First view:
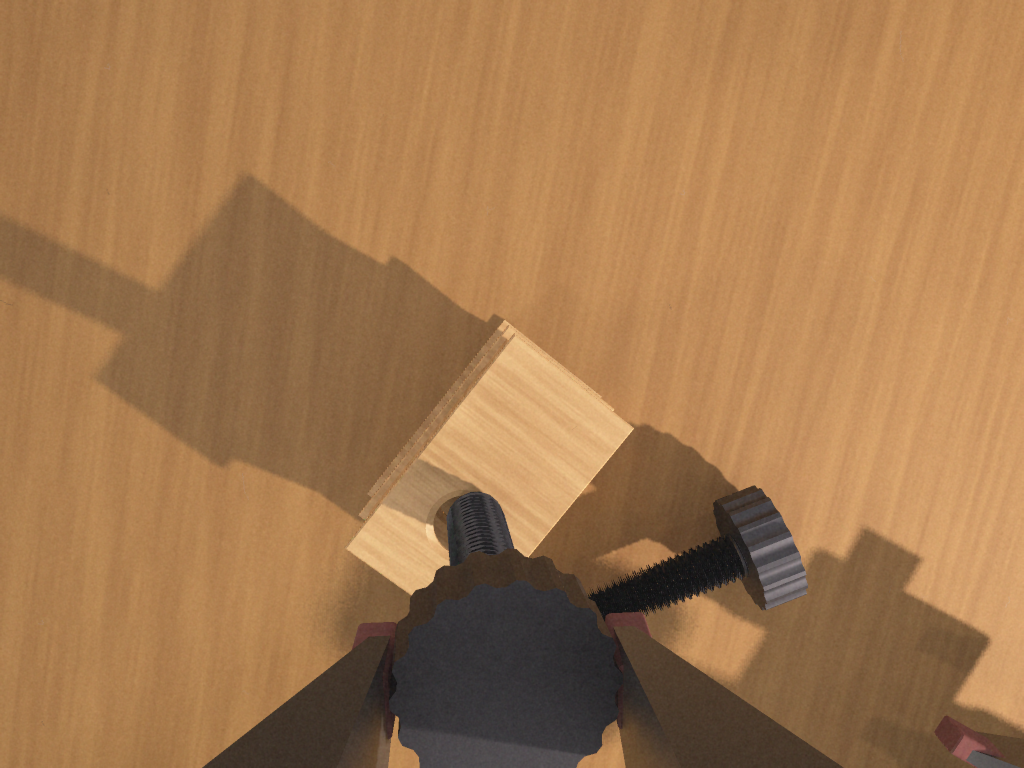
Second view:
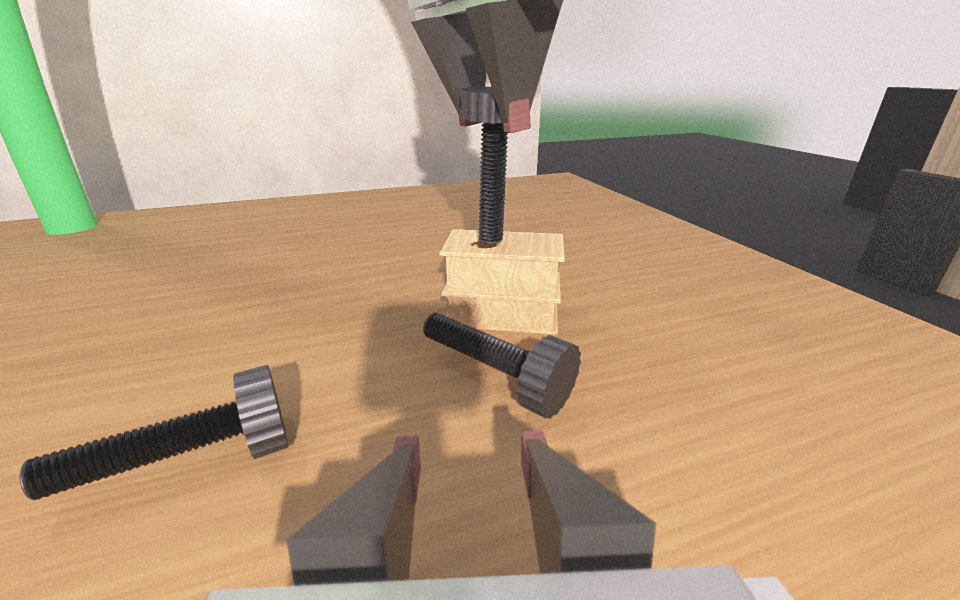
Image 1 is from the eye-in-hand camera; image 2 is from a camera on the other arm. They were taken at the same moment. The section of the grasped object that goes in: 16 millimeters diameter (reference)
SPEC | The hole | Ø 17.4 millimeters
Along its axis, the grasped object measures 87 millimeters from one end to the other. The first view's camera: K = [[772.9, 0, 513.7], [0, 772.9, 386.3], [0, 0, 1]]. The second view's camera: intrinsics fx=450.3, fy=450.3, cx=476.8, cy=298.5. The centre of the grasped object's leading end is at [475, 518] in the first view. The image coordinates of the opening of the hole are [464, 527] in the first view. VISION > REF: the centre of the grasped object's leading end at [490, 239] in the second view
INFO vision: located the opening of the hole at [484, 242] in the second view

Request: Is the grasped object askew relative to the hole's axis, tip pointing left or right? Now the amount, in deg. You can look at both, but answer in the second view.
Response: 1° left
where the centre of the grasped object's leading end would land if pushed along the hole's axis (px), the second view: [490, 242]
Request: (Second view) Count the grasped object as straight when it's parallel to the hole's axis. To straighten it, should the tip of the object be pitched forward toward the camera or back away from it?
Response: The tip should be pitched forward toward the camera.
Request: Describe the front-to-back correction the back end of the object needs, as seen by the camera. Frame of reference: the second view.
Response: Leaning away from the camera
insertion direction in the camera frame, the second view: [0.00, 0.88, 0.47]
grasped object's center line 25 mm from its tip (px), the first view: [481, 552]
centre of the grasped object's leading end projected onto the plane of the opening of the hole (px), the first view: [475, 515]
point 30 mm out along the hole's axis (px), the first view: [464, 569]
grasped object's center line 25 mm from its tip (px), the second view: [492, 201]
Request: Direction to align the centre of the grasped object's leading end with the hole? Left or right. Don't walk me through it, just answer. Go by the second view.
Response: left
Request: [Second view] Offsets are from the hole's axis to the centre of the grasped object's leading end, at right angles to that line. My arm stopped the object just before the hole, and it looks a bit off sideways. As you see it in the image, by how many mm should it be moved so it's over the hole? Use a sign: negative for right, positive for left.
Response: +4 mm
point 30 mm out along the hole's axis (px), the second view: [484, 195]
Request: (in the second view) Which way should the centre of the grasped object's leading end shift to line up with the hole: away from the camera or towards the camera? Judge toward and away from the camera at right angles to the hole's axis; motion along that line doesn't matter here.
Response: away
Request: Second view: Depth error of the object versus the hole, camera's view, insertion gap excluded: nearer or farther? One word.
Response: nearer
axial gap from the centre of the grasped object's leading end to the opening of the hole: 2 mm
